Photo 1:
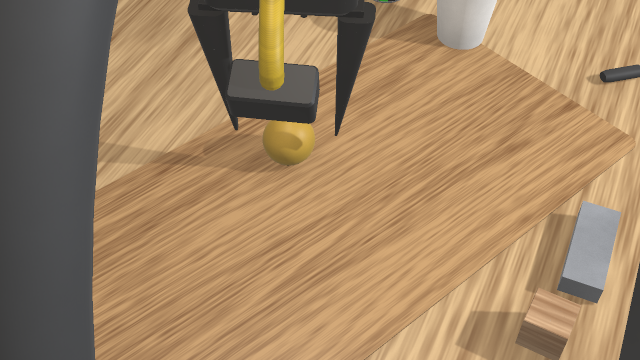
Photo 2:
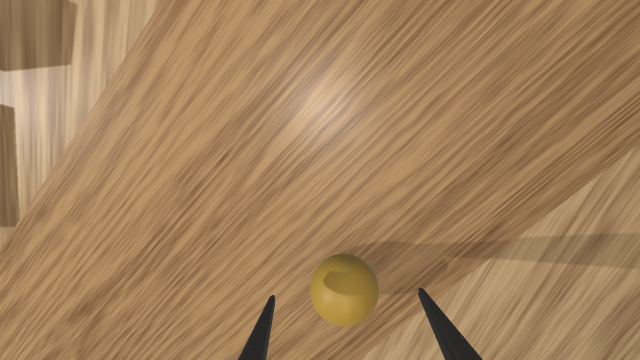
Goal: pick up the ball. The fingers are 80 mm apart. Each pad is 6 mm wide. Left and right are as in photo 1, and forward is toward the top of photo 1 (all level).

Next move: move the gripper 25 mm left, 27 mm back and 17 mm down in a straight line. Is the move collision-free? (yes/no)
yes
